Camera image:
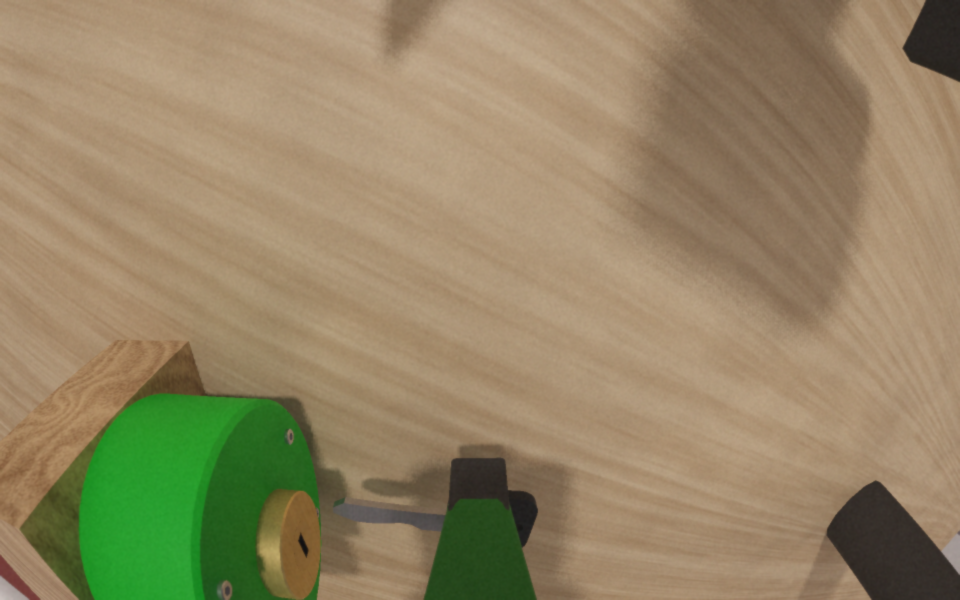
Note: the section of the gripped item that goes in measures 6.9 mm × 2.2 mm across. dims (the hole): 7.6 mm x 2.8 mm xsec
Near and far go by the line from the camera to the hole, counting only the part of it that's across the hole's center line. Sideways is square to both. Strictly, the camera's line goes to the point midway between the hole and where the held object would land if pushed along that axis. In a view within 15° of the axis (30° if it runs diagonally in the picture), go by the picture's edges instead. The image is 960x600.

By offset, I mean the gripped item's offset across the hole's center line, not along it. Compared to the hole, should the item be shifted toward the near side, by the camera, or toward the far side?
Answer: Toward the near side, 6.1 mm.
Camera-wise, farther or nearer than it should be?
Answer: Farther
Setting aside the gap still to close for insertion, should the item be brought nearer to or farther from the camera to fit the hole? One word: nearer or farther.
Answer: nearer
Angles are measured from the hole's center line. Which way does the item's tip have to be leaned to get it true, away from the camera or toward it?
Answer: Away
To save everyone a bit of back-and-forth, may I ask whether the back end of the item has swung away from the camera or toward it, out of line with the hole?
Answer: Away
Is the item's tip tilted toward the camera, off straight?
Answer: Yes.
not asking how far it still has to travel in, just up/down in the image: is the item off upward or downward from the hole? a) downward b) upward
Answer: b
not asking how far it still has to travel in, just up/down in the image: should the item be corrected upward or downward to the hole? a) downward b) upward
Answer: a
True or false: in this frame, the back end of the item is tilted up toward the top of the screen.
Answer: False
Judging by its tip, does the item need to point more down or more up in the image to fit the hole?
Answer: down
